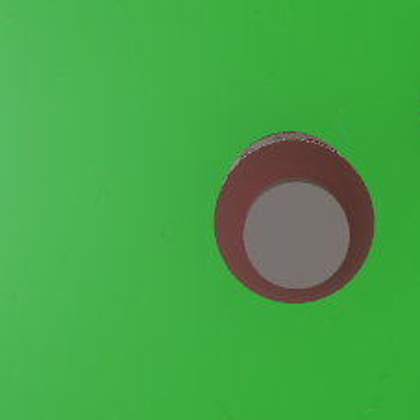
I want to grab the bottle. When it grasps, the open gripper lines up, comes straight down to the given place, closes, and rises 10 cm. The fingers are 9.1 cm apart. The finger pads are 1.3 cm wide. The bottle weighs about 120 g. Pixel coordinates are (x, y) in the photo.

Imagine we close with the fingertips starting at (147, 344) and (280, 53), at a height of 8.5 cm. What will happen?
It slips out as the fingers close.
